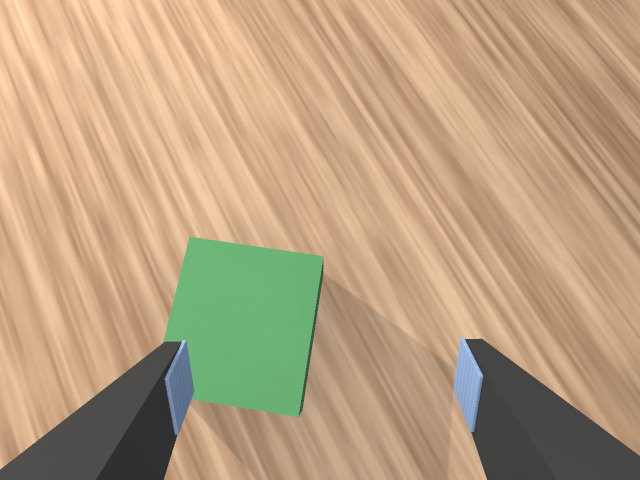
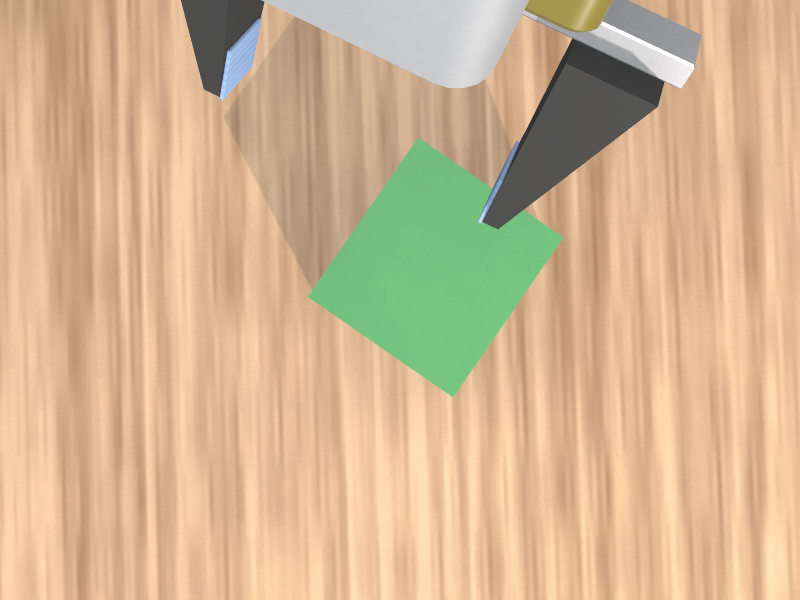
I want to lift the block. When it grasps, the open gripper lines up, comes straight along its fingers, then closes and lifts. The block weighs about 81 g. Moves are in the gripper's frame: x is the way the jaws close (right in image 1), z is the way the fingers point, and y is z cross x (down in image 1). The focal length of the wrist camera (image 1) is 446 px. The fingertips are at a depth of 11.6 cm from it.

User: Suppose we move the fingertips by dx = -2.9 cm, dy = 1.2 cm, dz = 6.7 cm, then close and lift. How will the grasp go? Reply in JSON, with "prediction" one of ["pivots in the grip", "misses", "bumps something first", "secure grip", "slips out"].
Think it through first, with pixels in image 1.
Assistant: Open fingertips: (168, 283) and (337, 281)
Their height above the table: 1.6 cm
Way in: clear.
The fingers overlap it by 2.4 cm from their tips.
Width at the pads: 5.7 cm
Once gripped, the pads press on it about 5° from head-on.
Weight: about 81 g
Center of mass: (247, 325)
The pads can hold that.
Answer: {"prediction": "secure grip"}

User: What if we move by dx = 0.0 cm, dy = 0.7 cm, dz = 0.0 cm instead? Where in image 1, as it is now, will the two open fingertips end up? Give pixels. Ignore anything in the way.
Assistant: (194, 388) and (453, 386)
